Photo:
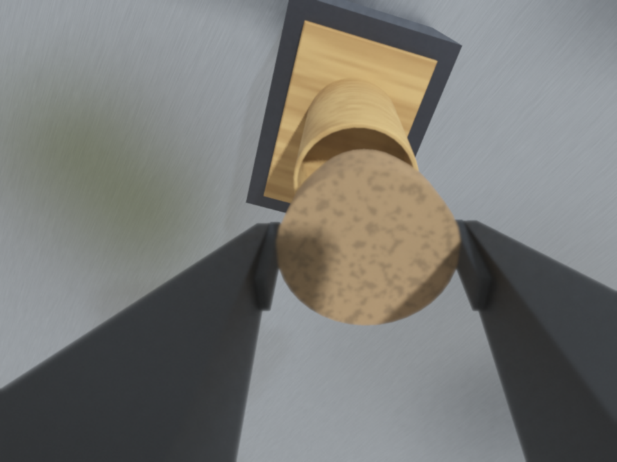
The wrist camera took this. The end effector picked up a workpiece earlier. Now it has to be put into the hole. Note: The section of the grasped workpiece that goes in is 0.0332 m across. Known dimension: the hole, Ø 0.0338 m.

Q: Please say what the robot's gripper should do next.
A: Tilt the workpiece's back end 3° away from the camera, pivoting on its leading end. Move the workpiece 1.3 mm left and 4.7 mm away from the camera. Then slide it straight in.
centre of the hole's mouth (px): (355, 184)
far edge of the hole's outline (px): (359, 234)
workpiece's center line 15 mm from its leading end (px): (365, 236)
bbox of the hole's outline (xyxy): [297, 127, 415, 234]
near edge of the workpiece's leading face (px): (357, 149)
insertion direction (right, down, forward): [0.05, -0.52, 0.86]
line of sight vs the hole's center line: 25°
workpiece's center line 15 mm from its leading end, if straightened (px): (365, 239)
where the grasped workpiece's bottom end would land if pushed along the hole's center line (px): (358, 169)
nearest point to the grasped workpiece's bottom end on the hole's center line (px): (358, 223)
